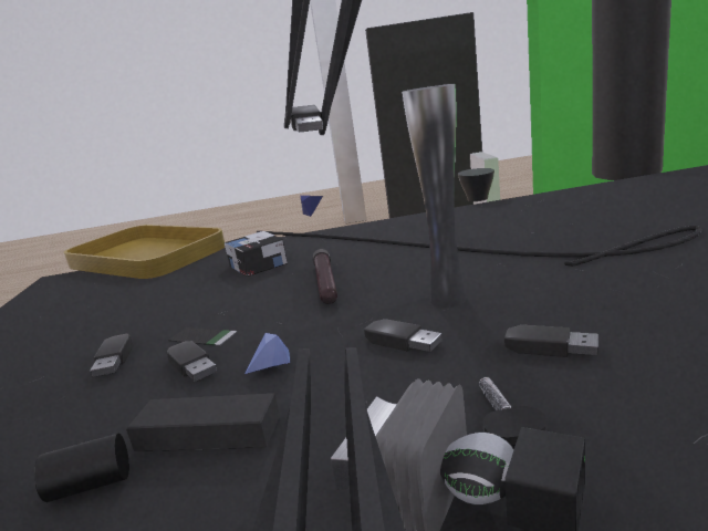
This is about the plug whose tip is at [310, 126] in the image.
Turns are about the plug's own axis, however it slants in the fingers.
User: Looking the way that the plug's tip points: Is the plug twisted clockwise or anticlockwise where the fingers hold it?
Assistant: clockwise

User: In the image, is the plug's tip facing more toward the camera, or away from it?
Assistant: toward
